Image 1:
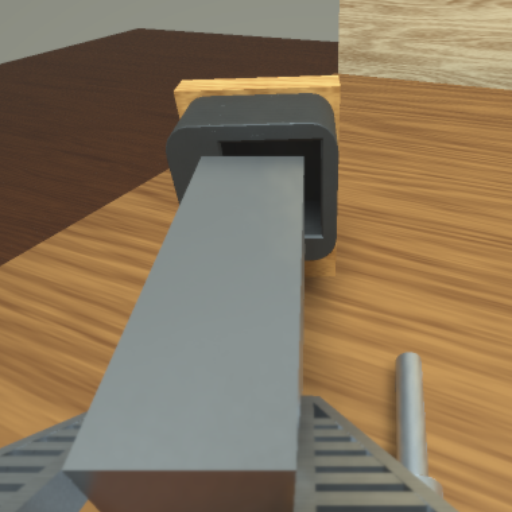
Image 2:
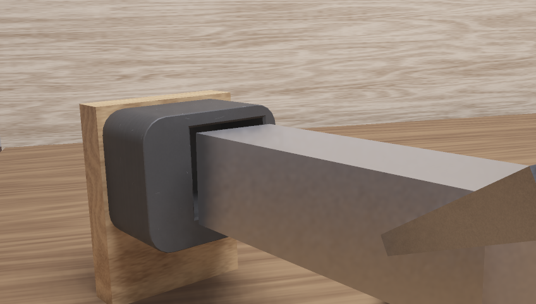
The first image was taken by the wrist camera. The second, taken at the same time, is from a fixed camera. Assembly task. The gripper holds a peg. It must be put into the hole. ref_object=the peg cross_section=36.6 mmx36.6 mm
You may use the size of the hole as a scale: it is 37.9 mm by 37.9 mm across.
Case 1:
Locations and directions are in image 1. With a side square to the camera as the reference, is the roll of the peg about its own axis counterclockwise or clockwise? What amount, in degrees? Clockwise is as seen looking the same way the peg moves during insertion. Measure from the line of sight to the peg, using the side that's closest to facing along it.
Counterclockwise, 15°
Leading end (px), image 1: [257, 207]
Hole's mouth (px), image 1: [275, 193]
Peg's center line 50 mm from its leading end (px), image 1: [244, 282]
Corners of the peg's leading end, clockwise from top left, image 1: [201, 156], [303, 156], [304, 249], [218, 249]
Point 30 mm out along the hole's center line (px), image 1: [270, 230]
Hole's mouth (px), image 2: [230, 166]
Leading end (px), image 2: [235, 172]
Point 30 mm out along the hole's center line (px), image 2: [274, 178]
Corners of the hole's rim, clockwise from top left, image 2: [190, 128], [264, 117], [266, 200], [195, 218]
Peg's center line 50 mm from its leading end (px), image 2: [318, 195]
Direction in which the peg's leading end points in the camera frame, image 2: [-0.62, -0.13, 0.77]
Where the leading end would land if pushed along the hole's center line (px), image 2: [219, 168]
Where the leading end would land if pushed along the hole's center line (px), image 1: [260, 193]

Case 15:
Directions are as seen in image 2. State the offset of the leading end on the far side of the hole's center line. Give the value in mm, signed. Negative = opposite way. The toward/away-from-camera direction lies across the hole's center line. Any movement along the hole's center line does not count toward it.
-6

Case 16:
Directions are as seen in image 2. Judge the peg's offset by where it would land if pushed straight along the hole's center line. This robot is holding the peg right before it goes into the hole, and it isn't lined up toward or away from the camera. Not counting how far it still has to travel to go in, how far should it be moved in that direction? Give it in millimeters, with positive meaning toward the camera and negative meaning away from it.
-6 mm
